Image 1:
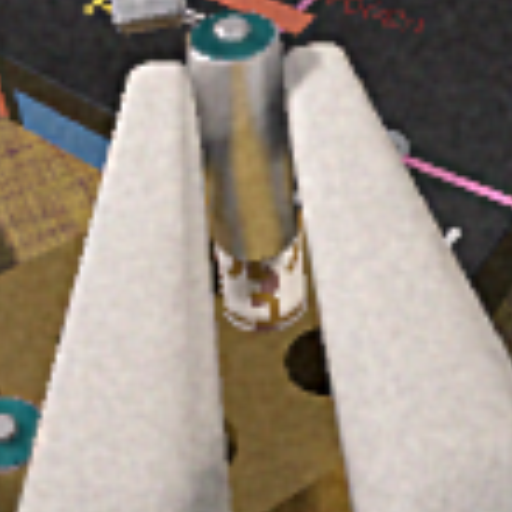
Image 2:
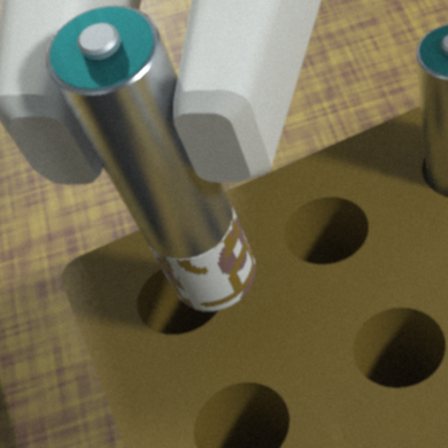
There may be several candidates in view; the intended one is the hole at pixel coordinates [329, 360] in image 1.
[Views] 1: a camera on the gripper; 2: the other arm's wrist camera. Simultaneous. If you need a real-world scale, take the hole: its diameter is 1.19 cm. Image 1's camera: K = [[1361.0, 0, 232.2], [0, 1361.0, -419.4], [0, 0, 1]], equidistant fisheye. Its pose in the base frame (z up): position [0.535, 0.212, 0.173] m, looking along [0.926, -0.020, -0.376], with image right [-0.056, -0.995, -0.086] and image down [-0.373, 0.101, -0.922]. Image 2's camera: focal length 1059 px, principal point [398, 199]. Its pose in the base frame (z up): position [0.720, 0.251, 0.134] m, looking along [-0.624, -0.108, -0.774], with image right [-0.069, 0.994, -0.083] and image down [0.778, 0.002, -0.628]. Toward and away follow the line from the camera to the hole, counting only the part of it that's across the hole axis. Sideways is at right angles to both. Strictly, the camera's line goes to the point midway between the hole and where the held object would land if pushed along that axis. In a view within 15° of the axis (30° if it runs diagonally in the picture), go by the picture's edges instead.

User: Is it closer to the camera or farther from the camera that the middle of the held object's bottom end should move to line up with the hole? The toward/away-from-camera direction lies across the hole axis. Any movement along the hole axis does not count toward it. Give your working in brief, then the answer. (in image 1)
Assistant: Image 1: tip at [265, 305], hole at [329, 360]
Image 2: tip at [215, 274], hole at [180, 297]
Let g be the gap along the axis, d the offset away from image 1's camera, and s the offset to the right in image 1
s ≈ -7.6 mm
In image 1 it looks 7.9 mm out along the axis: 0.57 g + 0.82 d + 0.03 s = 7.9
In image 2 it looks 0.9 mm out along the axis: 0.61 g - 0.68 d + 0.41 s = 0.9
Solving: g = 9.9 mm, d = 3.0 mm
Answer: Closer

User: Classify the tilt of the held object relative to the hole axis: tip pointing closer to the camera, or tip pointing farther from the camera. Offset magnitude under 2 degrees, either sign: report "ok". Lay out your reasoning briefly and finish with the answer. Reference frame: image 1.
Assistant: If it were straight, the held object would be seen about 37° from end-on
It's seen about 44° from end-on
Its top leans 44 - 37 = 7° farther from the camera, so its tip points closer to the camera
Answer: Closer

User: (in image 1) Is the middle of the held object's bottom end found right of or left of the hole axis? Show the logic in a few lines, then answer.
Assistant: Tip at [265, 305], hole at [329, 360]
Gap along the axis ≈ 9.9 mm
Pushed straight in, it lands at [270, 348]
Its miss has a component of 57.3 px left
Scale that way ≈ 7.58 px/mm
Offset = 57.3 / 7.58 = 7.6 mm
Answer: Left
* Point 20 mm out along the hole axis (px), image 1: [323, 270]
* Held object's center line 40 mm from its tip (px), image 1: [235, 62]
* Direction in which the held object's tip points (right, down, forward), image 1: [0.10, 0.96, 0.26]
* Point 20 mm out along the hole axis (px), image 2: [140, 204]
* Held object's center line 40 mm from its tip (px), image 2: [115, 74]
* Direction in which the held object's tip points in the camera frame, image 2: [0.09, 0.53, 0.85]
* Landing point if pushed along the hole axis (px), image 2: [231, 317]

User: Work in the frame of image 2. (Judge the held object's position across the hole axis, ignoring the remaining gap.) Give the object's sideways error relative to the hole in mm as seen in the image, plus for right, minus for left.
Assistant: +5.1 mm

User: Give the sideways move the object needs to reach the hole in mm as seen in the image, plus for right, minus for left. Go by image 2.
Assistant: -5.1 mm
